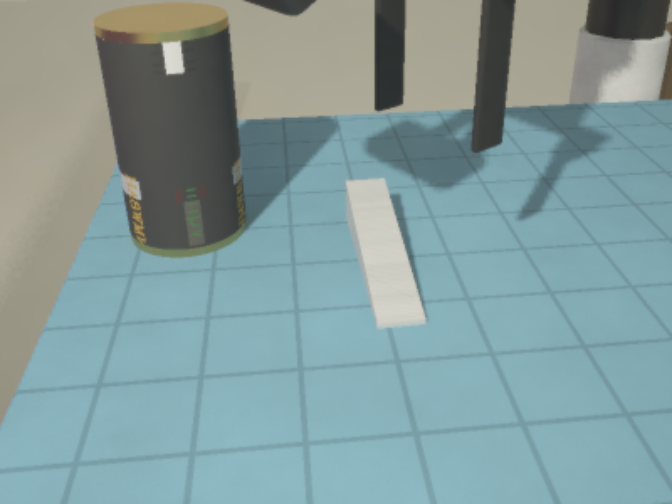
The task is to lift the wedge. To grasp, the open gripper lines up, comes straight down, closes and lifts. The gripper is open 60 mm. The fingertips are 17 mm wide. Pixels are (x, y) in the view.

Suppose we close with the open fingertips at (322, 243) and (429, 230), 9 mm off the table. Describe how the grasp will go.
It's held firmly, and lifts cleanly.
